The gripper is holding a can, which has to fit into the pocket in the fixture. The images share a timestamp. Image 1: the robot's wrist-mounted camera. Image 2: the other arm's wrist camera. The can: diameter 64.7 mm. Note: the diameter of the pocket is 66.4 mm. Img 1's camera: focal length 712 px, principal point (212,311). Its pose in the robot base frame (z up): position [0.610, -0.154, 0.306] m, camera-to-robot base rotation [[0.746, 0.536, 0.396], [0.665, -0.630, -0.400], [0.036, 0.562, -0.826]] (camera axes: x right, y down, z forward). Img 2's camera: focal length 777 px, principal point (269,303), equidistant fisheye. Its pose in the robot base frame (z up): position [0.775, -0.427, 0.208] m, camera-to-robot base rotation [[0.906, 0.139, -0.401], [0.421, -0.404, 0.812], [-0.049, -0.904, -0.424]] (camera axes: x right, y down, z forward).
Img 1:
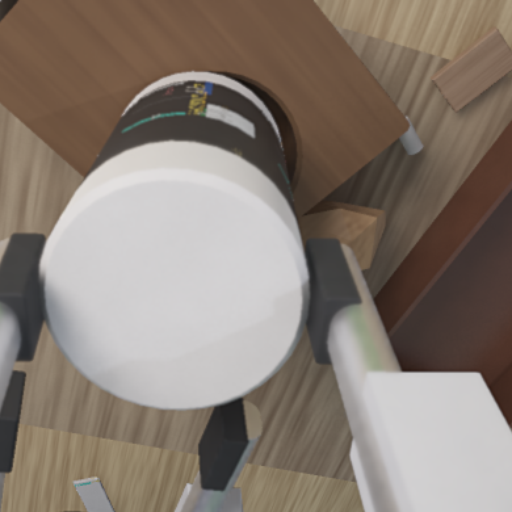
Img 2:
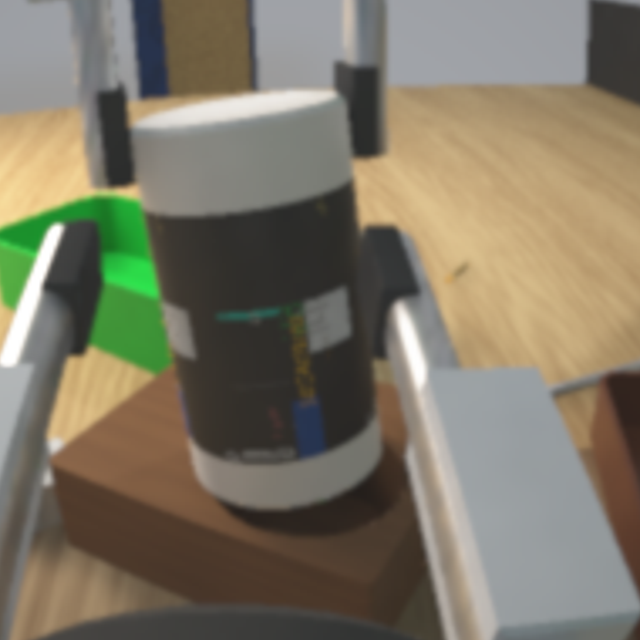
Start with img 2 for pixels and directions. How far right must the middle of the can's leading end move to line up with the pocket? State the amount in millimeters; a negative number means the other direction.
7
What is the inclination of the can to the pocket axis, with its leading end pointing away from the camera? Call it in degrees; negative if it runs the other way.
-4.3
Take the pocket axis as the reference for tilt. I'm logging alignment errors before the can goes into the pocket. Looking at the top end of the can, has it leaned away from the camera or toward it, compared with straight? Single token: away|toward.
away
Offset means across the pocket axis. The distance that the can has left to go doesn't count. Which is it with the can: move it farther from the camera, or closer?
Move it closer to the camera, 2 mm.
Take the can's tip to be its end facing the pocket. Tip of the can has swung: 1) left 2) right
2
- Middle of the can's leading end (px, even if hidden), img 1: (197,158)
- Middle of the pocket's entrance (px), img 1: (213,162)
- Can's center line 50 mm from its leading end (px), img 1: (190,203)
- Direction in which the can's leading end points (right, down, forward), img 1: [0.03, -0.48, 0.88]
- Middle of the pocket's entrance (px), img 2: (309,469)
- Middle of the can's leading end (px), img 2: (288,456)
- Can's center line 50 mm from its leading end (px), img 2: (268,324)
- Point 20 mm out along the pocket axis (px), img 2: (308,422)
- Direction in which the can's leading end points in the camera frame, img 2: [0.14, 0.93, 0.35]
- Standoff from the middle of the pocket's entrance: 5 mm
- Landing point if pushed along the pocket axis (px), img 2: (289,467)
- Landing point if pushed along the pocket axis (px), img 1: (197,153)
